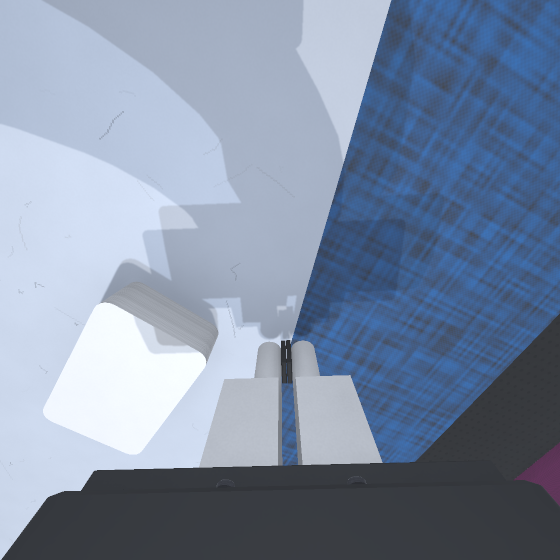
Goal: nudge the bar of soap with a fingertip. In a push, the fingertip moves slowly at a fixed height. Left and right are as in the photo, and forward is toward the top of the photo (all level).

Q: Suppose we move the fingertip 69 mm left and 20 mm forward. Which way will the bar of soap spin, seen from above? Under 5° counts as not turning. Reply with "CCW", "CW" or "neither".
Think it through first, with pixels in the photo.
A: The push goes from (286, 349) to (153, 316).
In the photo, it goes mostly left.
The center of mass is at (134, 371).
The push's line passes above the center of mass.
Pushing left, above the center of mass, turns it counterclockwise.
Answer: CCW

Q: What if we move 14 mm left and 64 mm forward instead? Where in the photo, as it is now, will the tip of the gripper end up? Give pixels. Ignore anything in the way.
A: (257, 232)

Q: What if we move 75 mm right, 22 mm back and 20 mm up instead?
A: (436, 410)

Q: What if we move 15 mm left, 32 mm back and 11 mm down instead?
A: (261, 381)
